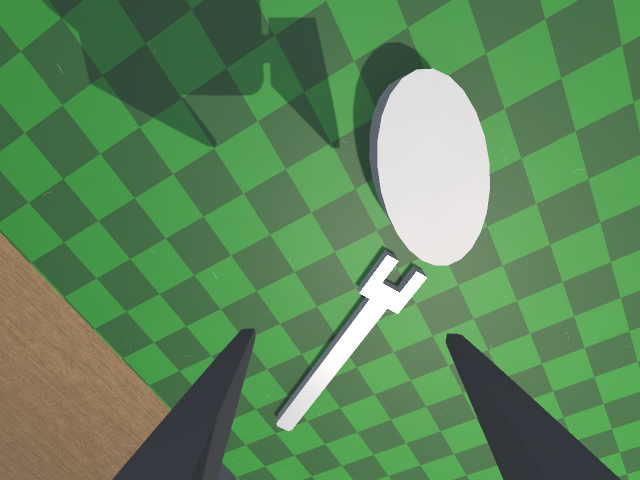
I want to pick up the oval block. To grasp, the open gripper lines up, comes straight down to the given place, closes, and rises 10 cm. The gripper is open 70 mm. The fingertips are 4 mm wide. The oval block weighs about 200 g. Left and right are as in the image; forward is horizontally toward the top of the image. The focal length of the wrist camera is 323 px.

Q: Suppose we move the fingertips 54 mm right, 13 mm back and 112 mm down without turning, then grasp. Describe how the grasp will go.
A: It slips out as the fingers close.

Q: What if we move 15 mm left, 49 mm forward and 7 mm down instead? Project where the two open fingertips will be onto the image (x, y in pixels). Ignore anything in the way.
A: [203, 197] and [412, 200]

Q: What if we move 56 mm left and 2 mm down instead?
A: [109, 327] and [294, 332]

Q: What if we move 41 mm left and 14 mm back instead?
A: [154, 362] and [334, 366]

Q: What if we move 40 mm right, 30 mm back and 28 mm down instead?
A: [354, 349] and [501, 352]

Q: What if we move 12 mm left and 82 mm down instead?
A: [263, 247] and [379, 249]

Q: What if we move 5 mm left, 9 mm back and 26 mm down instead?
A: [256, 312] and [412, 316]

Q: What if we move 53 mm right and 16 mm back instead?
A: [396, 368] and [581, 373]

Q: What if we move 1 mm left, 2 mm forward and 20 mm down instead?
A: [262, 300] and [428, 303]
